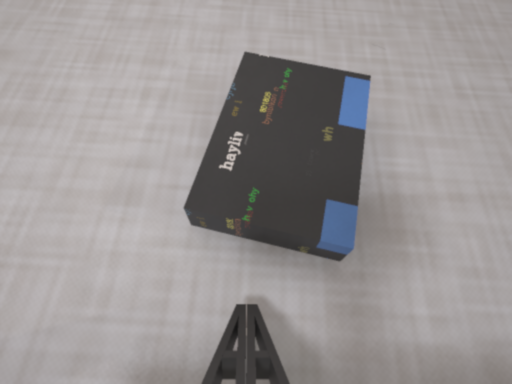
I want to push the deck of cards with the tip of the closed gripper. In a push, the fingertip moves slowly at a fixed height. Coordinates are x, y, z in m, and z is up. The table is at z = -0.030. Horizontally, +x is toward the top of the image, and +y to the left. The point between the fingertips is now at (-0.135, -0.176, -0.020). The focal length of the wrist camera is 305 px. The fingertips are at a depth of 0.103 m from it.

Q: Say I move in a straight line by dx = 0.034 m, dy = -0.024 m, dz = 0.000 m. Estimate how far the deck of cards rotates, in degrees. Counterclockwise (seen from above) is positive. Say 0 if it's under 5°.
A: 9

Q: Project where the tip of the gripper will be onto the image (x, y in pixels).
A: (308, 220)

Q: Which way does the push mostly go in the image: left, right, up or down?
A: up

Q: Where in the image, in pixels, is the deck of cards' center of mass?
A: (287, 145)
